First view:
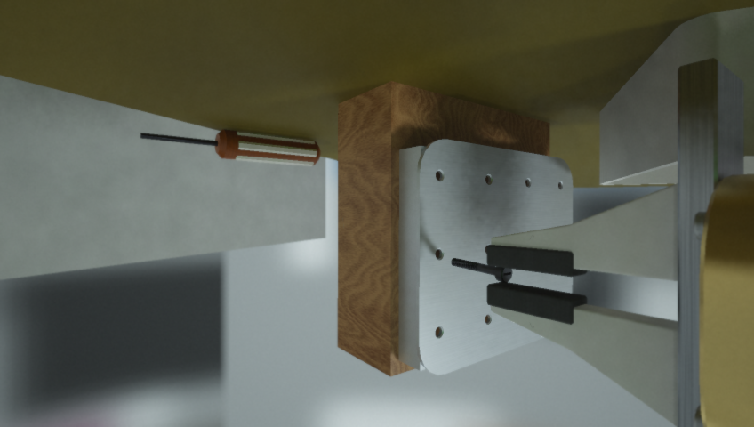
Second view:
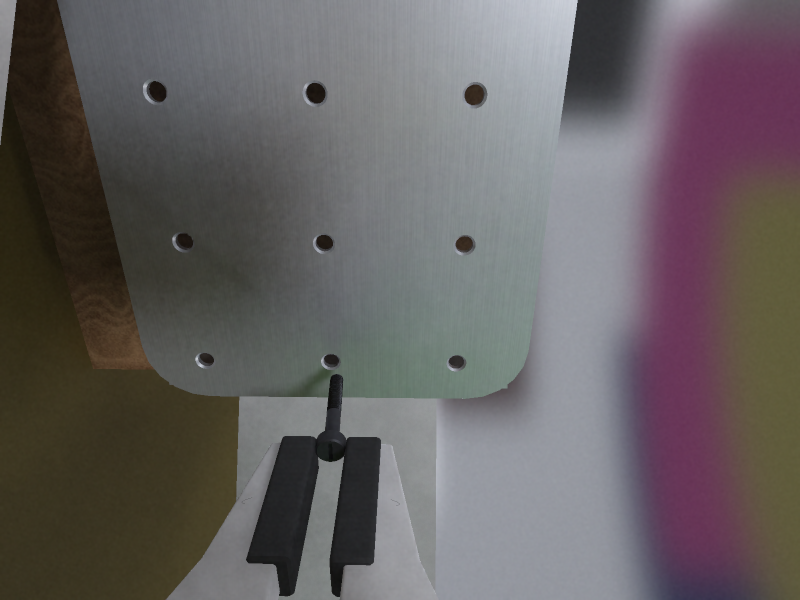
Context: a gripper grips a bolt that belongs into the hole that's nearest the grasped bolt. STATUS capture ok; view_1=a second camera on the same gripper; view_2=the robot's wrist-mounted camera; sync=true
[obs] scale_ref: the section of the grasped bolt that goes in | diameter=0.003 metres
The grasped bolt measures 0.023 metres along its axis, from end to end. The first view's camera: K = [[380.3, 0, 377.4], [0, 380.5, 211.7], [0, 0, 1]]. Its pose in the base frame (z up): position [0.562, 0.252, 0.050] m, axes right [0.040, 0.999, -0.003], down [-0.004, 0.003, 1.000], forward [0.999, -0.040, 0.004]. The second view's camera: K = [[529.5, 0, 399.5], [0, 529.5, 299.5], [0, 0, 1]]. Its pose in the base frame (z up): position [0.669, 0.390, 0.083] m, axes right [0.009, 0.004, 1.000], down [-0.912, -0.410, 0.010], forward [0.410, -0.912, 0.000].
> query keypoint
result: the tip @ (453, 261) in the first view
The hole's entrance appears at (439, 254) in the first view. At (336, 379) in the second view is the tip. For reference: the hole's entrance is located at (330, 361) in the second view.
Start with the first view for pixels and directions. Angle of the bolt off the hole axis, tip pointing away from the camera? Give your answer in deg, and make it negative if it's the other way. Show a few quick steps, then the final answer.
If it were straight, the bolt would be seen about 49° from end-on
It's seen about 48° from end-on
Its back end leans 49 - 48 = 1° nearer to the camera, so its tip points further from the camera
Final answer: +1
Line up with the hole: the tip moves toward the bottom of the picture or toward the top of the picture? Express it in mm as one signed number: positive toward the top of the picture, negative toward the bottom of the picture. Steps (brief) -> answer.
Tip at (453, 261), hole at (439, 254)
Gap along the axis ≈ 7.0 mm
Pushed straight in, it lands at (439, 259)
Its miss has a component of 5.6 px toward the bottom of the picture
Scale that way ≈ 2.66 px/mm
Offset = 5.6 / 2.66 = 2.1 mm
Final answer: +2.1
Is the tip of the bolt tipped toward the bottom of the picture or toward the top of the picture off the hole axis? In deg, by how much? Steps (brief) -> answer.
Tip at (453, 261)
20 mm back along its center line: (500, 272)
If it were straight, that would be at (500, 268)
The difference has a component of 3.8 px toward the bottom of the picture
At about 3.14 px/mm, that's 3.8 / 3.14 = 1.2 mm
Its back end leans asin(1.2 / 20) = 3° that way, so its tip points toward the top of the picture
Final answer: 3 deg up
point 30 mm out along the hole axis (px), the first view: (509, 262)
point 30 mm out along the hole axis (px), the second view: (311, 451)
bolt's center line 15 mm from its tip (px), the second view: (332, 423)
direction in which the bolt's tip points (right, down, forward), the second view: [-0.05, -0.46, 0.88]
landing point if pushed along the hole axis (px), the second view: (340, 361)
